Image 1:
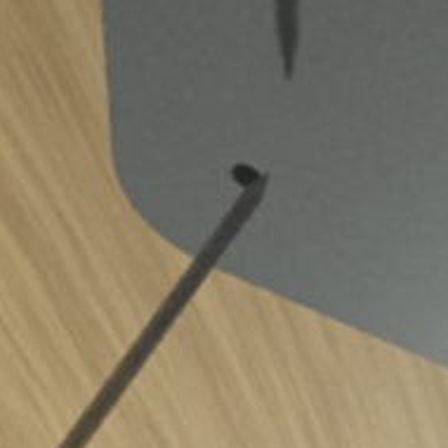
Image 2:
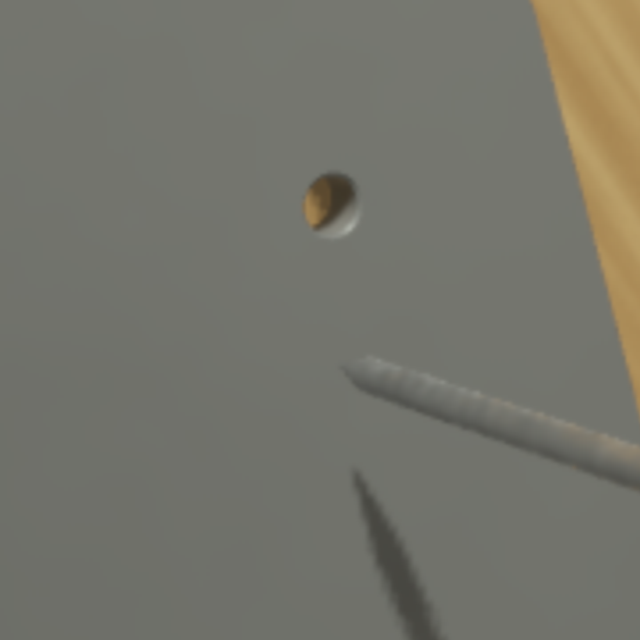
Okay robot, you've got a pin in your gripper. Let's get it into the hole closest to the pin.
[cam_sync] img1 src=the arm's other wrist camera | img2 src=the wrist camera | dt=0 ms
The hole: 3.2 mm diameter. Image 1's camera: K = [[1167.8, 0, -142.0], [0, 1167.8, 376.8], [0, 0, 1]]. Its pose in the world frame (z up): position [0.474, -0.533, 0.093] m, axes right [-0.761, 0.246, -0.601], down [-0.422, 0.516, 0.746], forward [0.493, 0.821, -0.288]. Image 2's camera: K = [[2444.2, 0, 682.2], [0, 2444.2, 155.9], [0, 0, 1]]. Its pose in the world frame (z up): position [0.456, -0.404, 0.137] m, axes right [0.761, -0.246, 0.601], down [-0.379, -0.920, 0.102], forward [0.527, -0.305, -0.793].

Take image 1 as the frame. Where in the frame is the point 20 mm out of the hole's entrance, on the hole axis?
[136, 328]
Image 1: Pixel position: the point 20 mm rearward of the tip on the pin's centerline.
[149, 338]
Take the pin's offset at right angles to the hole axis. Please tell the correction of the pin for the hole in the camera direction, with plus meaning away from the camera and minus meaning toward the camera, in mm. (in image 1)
+8 mm
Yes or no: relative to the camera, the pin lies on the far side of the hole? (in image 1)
No
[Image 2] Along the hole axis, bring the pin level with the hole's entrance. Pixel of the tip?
[304, 353]
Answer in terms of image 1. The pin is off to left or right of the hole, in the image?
Right
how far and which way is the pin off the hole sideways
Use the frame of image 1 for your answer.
1 mm right
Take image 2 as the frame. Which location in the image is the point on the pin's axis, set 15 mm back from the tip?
[498, 420]
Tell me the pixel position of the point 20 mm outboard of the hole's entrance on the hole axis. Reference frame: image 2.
[540, 256]
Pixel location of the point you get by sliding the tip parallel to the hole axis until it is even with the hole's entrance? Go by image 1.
[290, 142]
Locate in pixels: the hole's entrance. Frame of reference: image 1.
[246, 176]
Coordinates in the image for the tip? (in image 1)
[268, 173]
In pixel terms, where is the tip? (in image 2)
[342, 366]
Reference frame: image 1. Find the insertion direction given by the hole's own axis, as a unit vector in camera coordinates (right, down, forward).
[0.60, -0.75, 0.29]
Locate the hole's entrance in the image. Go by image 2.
[332, 205]
